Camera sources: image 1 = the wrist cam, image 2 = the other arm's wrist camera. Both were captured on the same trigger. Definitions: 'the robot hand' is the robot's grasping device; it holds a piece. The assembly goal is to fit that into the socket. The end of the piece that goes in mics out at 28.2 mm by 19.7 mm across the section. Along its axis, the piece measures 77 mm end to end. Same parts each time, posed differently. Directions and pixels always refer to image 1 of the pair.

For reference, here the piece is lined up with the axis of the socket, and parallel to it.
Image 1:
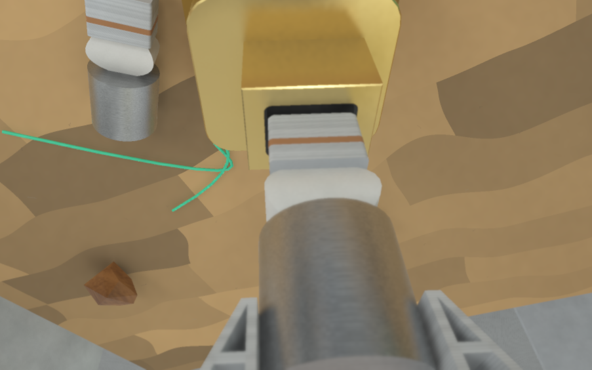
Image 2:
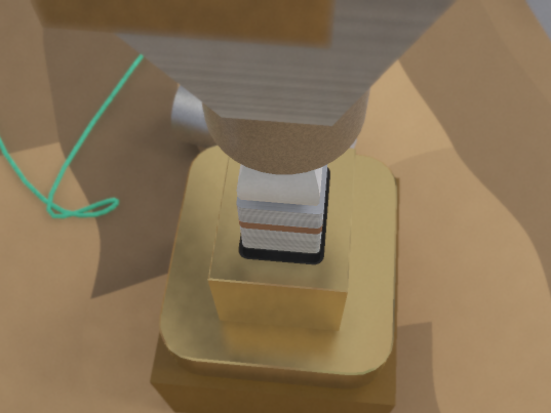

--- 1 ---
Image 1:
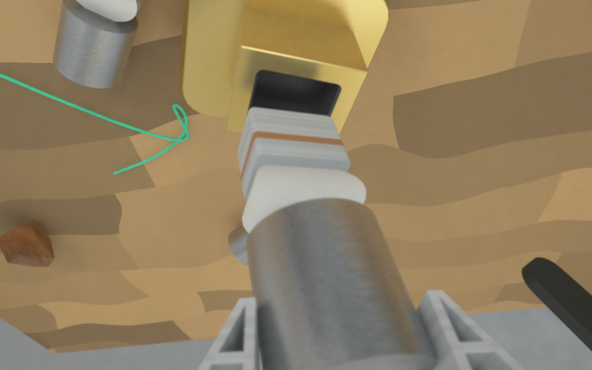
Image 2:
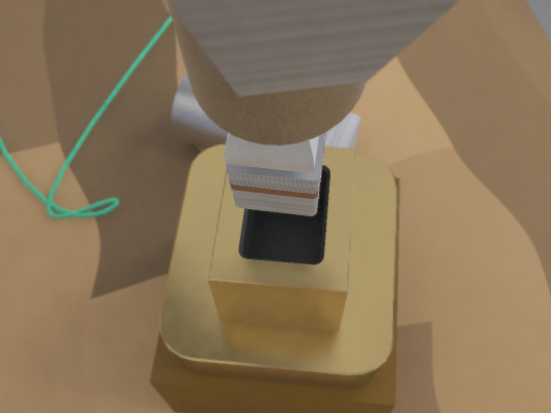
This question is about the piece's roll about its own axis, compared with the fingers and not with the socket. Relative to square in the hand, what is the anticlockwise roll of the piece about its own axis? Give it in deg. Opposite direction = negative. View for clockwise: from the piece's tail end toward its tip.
-16

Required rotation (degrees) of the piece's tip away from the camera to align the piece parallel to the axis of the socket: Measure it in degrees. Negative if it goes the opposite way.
2

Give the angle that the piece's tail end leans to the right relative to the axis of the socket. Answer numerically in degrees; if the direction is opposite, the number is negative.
8
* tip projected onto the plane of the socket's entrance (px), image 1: (281, 103)
